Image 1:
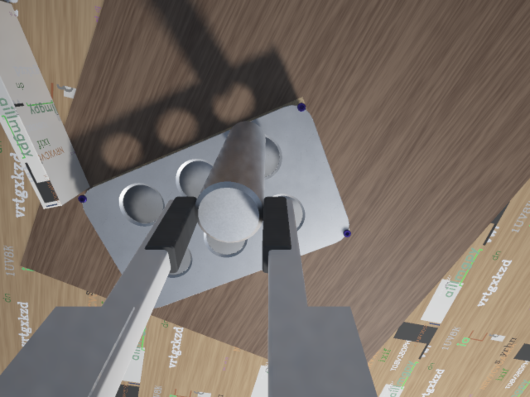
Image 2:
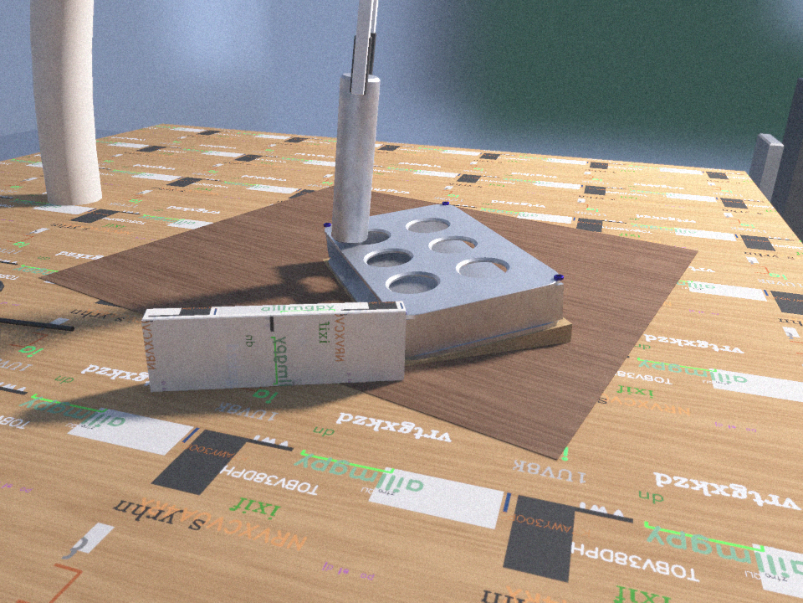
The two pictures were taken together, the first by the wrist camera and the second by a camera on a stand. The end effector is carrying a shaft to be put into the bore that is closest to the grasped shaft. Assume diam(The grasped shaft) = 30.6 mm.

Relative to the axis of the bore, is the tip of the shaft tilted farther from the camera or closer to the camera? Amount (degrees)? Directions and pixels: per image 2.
1° farther
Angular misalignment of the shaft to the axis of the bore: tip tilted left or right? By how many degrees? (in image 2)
10° left
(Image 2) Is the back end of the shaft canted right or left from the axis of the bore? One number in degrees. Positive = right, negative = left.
10
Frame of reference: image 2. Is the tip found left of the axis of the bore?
yes
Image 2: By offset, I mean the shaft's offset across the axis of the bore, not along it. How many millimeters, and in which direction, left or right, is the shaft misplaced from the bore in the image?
16 mm, left
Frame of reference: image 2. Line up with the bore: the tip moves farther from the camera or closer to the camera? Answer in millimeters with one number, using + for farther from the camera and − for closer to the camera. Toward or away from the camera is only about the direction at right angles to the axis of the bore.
7
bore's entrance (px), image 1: (258,157)
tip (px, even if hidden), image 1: (246,139)
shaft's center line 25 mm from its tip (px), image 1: (244,148)
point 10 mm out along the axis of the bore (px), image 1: (258,159)
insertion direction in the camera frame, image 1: [0.00, -0.28, 0.96]
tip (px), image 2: (349,238)
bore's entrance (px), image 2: (368,236)
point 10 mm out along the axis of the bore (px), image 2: (367,225)
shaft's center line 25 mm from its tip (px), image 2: (351,210)
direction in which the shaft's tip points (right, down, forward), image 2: [-0.10, 0.90, 0.43]
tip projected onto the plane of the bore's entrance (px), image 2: (349,241)
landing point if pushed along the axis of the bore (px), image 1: (247,139)
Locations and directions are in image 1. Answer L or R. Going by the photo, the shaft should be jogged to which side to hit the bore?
R
